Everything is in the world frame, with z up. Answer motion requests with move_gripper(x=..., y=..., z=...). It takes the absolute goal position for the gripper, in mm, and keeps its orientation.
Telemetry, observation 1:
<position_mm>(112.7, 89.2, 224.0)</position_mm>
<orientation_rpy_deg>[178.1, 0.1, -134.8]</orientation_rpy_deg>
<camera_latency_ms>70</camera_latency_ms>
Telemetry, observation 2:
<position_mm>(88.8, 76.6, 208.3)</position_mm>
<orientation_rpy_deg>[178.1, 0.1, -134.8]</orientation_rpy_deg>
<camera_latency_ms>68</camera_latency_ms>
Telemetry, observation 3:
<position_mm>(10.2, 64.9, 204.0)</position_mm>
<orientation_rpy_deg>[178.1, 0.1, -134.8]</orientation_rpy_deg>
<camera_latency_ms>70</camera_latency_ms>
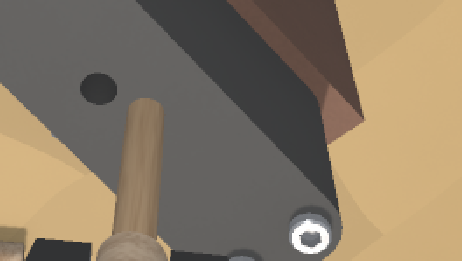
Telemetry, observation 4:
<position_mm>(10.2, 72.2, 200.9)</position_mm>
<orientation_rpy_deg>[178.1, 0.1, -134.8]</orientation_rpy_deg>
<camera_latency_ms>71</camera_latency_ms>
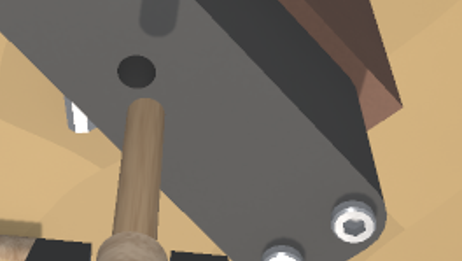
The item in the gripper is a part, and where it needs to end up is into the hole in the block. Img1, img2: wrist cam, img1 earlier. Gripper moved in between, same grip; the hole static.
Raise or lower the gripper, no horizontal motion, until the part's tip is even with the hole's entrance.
move_gripper(x=10.2, y=72.2, z=191.8)
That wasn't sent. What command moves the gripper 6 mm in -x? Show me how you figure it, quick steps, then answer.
Now at (10.2, 72.2, 200.9)
Move by (-6.0, 0.0, 0.0)
x: 10.2 - 6.0 = 4.2
y: 72.2 + 0.0 = 72.2
z: 200.9 + 0.0 = 200.9
Answer: move_gripper(x=4.2, y=72.2, z=200.9)
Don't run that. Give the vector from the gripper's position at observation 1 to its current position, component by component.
(-102.5, -17.0, -23.1)
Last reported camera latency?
71 ms
